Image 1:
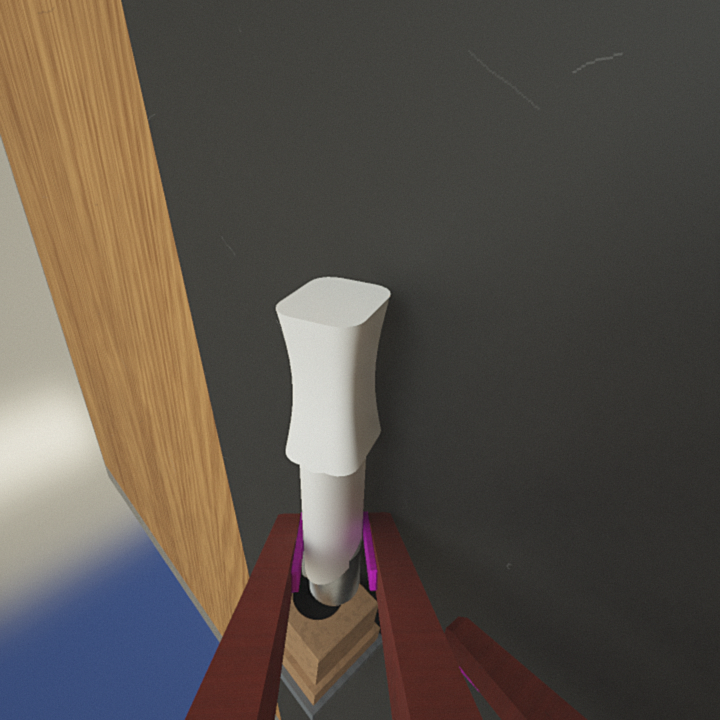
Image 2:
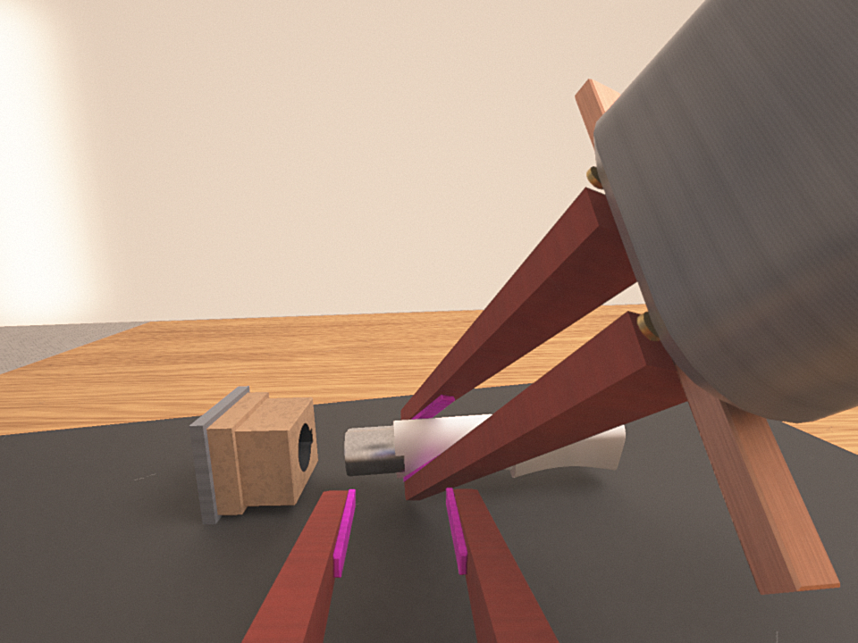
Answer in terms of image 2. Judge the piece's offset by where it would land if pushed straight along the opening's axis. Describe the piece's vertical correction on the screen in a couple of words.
Move it up

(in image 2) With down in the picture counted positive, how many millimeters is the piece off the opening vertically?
2.6 mm

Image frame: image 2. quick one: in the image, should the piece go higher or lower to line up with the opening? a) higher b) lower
a

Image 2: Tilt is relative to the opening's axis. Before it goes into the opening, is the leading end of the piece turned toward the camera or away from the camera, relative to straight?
toward

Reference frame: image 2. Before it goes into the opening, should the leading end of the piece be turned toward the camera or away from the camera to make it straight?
away

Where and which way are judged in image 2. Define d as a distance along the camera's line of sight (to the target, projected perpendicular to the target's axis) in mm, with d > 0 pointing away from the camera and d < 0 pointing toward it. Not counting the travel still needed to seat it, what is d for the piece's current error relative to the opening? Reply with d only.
-6.4

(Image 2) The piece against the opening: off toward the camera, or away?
toward the camera

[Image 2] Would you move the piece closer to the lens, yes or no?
No

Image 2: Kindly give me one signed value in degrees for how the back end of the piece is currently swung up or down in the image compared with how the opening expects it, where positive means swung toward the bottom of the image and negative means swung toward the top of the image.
-3°

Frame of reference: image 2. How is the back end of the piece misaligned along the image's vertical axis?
Tilted up

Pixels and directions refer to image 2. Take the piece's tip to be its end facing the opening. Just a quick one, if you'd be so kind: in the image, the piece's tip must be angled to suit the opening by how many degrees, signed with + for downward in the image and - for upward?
-3°
